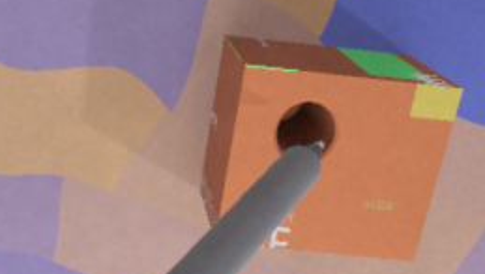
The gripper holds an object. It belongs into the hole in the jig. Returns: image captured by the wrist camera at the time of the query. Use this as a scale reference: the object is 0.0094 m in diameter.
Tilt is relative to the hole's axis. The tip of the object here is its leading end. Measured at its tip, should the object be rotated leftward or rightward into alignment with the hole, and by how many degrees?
Leftward, 29.3°

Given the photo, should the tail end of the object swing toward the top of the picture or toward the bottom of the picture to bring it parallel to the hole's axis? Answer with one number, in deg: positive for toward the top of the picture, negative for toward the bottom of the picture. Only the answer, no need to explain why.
7.8

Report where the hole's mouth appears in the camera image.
[306, 132]

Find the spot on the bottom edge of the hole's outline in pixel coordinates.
[303, 161]

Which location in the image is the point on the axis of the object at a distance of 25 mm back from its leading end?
[281, 187]

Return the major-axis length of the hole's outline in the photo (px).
63

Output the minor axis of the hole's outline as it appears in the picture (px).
56

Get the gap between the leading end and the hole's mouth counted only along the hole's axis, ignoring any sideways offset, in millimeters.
13

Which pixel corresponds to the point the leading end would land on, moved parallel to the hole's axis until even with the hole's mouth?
[310, 129]

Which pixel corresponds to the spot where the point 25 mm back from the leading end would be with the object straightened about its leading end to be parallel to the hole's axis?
[346, 176]
